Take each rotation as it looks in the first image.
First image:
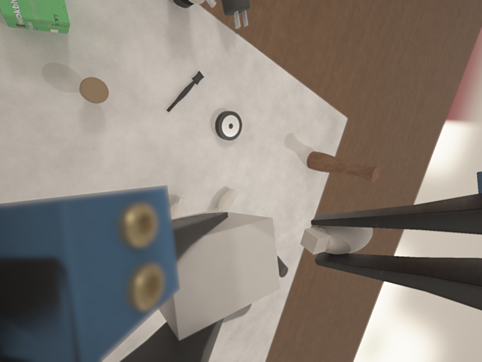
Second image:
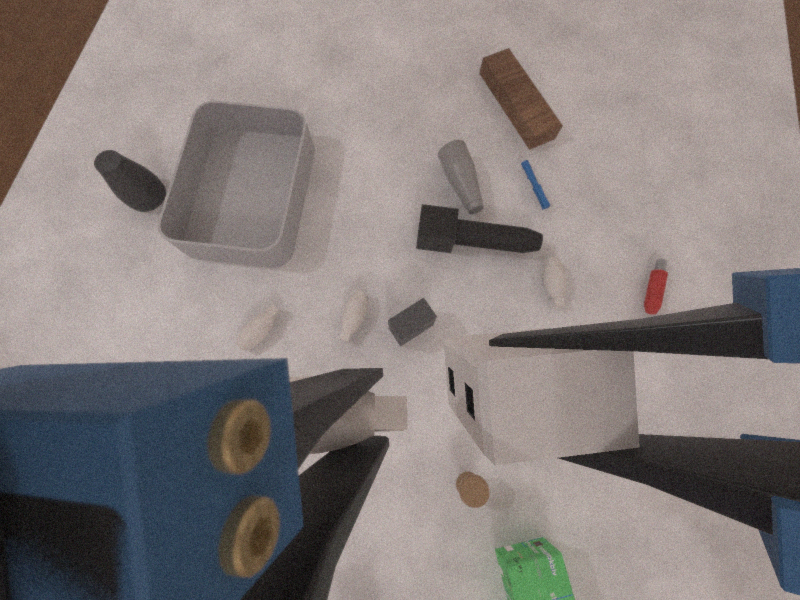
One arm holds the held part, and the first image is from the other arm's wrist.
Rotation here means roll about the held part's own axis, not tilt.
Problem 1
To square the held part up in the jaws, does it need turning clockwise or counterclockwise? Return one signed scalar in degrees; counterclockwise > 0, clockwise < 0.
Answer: +24
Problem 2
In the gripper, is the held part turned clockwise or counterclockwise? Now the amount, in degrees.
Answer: 24° clockwise
